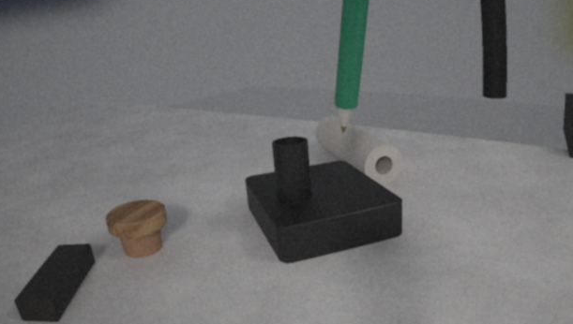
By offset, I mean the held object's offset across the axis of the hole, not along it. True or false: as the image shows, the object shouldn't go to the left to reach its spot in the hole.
False
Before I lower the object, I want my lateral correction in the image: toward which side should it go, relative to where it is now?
The left.
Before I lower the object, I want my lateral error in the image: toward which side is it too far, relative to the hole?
The right.
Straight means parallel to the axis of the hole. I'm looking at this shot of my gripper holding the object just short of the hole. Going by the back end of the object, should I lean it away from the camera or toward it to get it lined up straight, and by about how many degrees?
Away from the camera, 18°
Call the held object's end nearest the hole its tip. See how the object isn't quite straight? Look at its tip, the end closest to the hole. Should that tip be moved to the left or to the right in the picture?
Right
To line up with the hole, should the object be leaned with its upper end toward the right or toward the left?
Its upper end should be leaned toward the left.
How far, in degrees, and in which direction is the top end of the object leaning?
6° to the right
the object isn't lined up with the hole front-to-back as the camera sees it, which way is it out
forward, toward the camera
